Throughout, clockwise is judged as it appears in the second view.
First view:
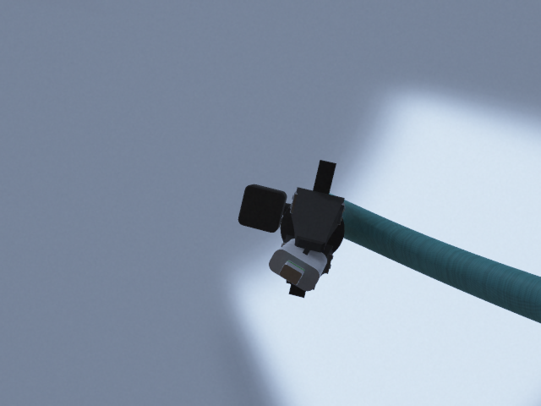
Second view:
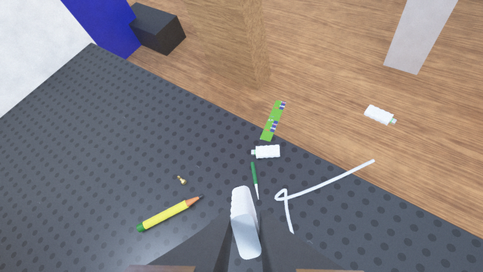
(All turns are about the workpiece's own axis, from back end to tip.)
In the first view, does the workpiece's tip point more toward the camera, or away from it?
toward
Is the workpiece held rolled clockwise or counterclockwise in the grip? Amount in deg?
counterclockwise, 15.9°
